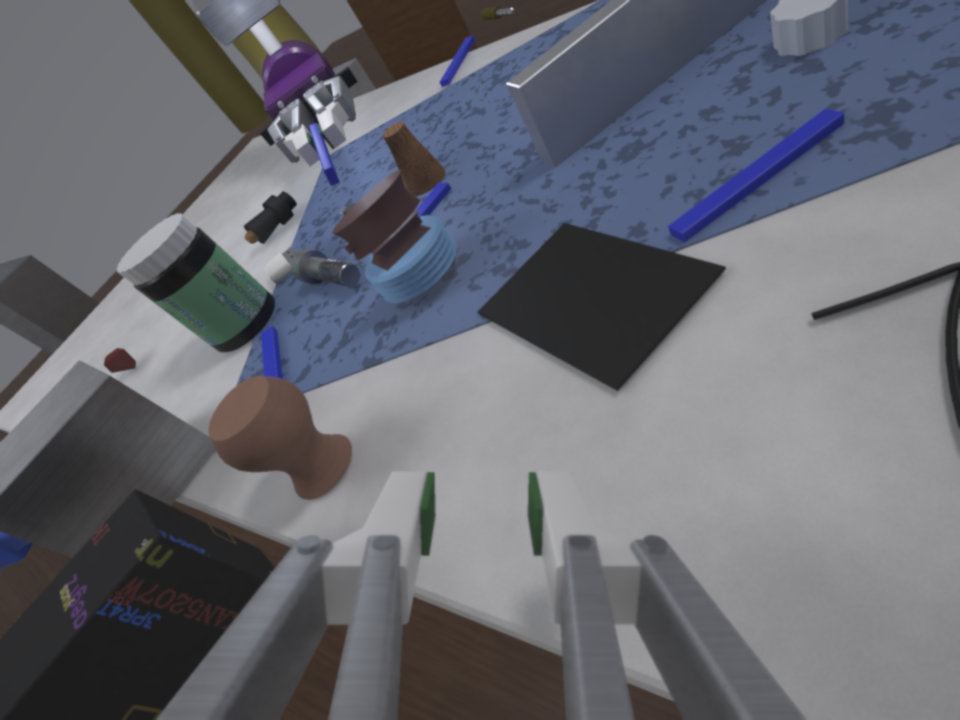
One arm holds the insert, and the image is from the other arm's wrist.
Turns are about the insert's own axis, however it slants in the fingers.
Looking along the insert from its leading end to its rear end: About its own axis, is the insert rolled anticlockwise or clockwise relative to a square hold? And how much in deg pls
13 deg clockwise
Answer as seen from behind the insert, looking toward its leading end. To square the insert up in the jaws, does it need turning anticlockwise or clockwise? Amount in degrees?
13 deg clockwise
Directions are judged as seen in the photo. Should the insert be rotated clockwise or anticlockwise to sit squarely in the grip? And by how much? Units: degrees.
13 deg anticlockwise
